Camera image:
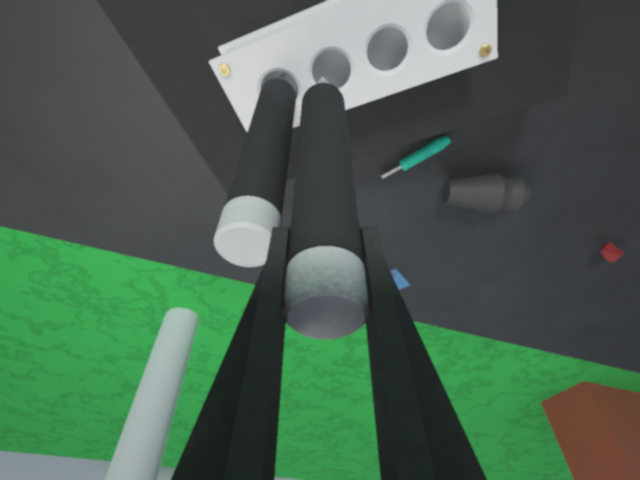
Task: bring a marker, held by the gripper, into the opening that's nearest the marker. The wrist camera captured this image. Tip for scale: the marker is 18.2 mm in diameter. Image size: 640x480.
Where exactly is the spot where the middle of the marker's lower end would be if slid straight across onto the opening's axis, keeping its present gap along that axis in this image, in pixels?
[331, 77]

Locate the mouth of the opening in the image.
[331, 71]

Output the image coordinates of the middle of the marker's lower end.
[322, 79]

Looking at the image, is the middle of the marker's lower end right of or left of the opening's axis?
Left

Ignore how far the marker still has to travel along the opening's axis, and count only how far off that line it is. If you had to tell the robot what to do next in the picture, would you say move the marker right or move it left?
I'd say move it right.

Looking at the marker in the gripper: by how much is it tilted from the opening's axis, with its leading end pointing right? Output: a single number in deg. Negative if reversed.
0

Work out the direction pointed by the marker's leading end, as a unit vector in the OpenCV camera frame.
[0.00, -0.70, 0.72]

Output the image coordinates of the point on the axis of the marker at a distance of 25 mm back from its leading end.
[323, 101]

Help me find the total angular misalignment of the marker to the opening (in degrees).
0
